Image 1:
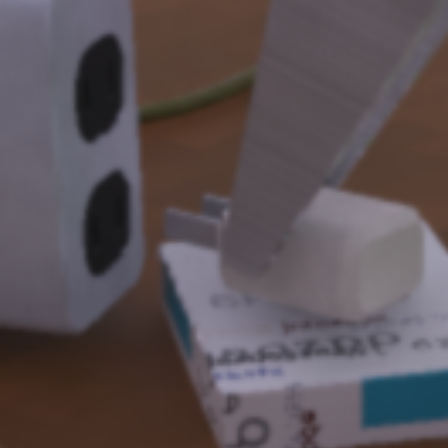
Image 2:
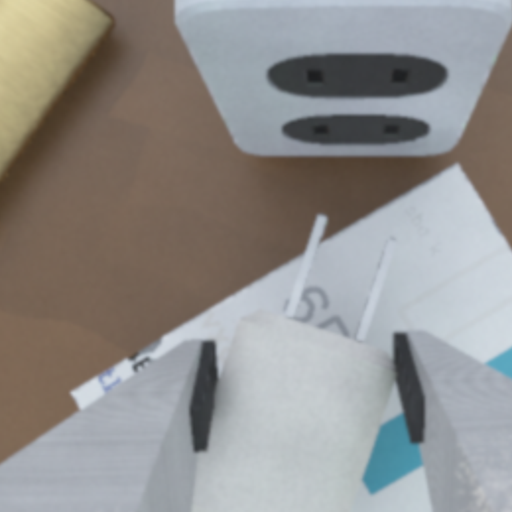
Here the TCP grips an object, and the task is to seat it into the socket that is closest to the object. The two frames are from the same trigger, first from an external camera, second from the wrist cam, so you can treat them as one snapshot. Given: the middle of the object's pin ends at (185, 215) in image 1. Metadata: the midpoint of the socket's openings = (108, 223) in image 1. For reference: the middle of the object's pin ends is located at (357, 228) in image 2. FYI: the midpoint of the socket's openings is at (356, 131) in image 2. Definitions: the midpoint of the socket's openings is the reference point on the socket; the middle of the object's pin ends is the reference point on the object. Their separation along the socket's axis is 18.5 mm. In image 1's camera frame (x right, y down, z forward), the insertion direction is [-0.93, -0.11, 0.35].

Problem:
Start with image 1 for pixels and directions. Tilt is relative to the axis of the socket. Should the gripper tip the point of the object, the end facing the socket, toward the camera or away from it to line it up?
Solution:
Toward the camera
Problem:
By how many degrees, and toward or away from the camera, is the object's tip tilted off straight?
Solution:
17 degrees, away from the camera.
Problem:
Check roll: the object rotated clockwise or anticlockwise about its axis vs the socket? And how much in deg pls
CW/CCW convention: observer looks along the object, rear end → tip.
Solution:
Clockwise, 3°
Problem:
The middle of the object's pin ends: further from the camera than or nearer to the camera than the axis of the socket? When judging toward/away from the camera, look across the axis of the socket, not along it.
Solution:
Nearer
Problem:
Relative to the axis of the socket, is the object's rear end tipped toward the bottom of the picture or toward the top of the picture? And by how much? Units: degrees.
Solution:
Down, 7°
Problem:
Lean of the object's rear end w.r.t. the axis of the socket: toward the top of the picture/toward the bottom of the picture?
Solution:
Down
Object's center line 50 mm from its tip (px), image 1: (369, 261)
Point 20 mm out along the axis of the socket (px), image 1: (191, 231)
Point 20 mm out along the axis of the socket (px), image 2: (357, 239)
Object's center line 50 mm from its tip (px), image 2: (265, 499)
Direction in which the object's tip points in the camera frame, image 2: [0.32, -0.95, 0.02]
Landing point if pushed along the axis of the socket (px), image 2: (356, 126)
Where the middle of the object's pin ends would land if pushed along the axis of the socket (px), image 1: (107, 208)
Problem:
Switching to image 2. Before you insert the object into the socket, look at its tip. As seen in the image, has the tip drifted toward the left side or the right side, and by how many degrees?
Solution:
The right side, 18 degrees
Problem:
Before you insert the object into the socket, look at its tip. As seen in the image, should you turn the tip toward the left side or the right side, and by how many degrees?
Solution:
The left side, 18 degrees
